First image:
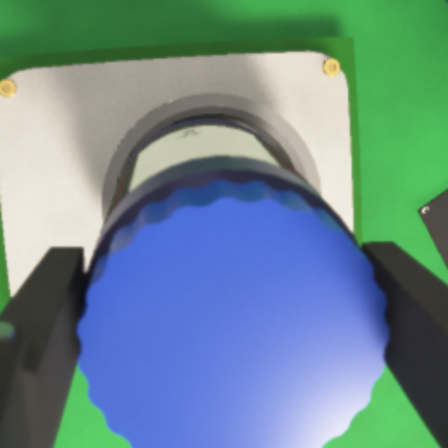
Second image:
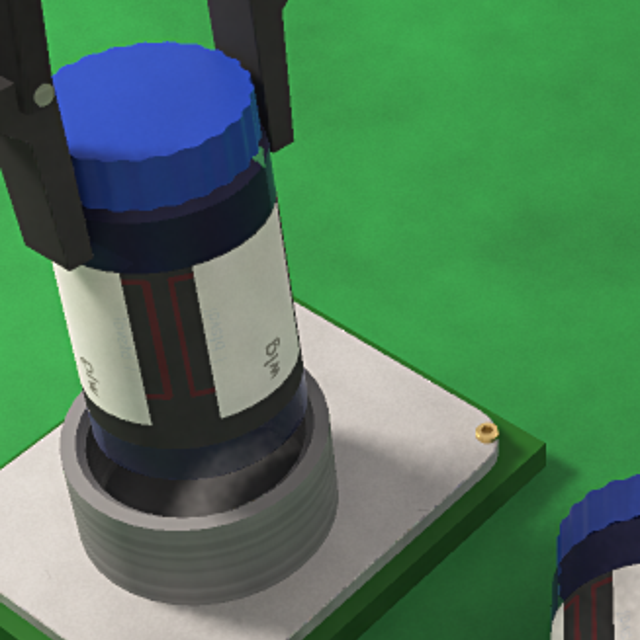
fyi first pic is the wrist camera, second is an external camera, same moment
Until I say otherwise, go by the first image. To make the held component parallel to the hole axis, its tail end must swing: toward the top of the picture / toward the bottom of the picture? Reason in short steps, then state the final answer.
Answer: Leading end at x=205, y=208
50 mm back along its center line: x=219, y=271
If it were straight, that would be at x=233, y=246
The difference has a component of 25.1 px toward the bottom of the picture
At about 4.99 px/mm, that's 25.1 / 4.99 = 5.0 mm
Its tail end leans asin(5.0 / 50) = 6° that way, so its leading end points toward the top of the picture
=> up

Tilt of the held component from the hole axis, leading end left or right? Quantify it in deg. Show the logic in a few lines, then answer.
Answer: Leading end at x=205, y=208
50 mm back along its center line: x=219, y=271
If it were straight, that would be at x=233, y=246
The difference has a component of 13.2 px left
At about 5.08 px/mm, that's 13.2 / 5.08 = 2.6 mm
Its tail end leans asin(2.6 / 50) = 3° that way, so its leading end points right
=> right, 3°
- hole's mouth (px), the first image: x=214, y=206
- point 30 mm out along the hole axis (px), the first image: x=229, y=225
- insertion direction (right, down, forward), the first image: [-0.05, -0.12, 0.99]
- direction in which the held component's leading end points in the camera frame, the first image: [0.00, -0.22, 0.98]
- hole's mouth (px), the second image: x=195, y=429
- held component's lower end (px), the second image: x=201, y=414
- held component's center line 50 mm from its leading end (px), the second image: x=167, y=238
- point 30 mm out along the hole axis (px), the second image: x=178, y=336
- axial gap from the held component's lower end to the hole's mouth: 2.7 mm
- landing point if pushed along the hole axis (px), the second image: x=203, y=422
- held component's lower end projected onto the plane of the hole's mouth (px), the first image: x=204, y=207
